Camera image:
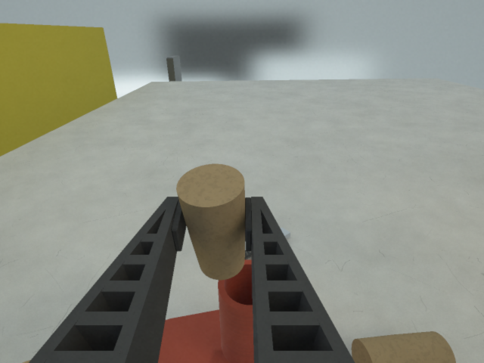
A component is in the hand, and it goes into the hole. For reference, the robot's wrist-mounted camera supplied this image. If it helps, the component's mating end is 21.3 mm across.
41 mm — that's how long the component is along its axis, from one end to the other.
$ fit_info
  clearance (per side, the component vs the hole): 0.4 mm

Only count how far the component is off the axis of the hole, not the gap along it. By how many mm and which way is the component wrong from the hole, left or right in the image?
12 mm left
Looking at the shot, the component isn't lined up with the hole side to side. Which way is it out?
Left
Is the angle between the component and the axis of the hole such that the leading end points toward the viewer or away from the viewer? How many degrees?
Away, 7°
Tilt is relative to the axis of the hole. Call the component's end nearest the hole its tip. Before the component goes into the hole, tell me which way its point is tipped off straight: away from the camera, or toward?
Away
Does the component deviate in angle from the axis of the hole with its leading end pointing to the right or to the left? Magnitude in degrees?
Right, 3°
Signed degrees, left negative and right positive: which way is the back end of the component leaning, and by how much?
-3°
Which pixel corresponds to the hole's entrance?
(248, 283)
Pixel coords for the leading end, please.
(222, 259)
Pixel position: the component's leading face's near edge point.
(221, 280)
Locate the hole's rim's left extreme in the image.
(224, 283)
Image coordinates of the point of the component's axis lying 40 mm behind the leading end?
(211, 186)
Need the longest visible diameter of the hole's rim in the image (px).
49 px
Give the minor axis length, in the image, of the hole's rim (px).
40 px
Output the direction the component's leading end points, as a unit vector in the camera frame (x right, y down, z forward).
[0.05, 0.78, 0.62]
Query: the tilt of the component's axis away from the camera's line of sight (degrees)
37°
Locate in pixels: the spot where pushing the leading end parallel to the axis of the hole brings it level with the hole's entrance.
(223, 283)
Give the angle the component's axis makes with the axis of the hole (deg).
7°
